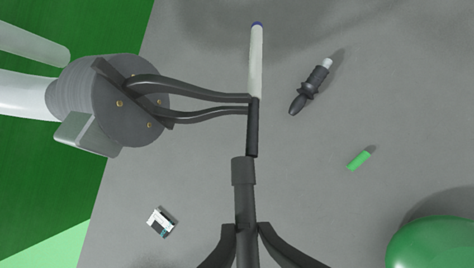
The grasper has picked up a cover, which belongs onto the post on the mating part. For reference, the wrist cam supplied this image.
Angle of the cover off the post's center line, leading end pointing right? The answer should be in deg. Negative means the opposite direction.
-7
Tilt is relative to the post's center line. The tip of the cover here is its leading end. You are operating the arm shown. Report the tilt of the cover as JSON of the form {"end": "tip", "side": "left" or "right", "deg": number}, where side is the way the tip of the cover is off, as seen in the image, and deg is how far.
{"end": "tip", "side": "left", "deg": 7}
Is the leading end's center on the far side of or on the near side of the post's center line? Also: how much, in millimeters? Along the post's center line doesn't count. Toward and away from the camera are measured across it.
Far side, 1.4 mm
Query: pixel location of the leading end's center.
(242, 159)
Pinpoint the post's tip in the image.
(251, 156)
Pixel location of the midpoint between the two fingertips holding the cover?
(245, 225)
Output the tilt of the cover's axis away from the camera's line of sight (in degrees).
75°
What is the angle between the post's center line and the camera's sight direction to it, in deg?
72°
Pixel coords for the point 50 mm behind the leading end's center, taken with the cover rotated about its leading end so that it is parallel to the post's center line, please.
(236, 254)
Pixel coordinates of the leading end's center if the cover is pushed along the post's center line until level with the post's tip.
(242, 156)
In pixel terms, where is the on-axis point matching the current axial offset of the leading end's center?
(251, 159)
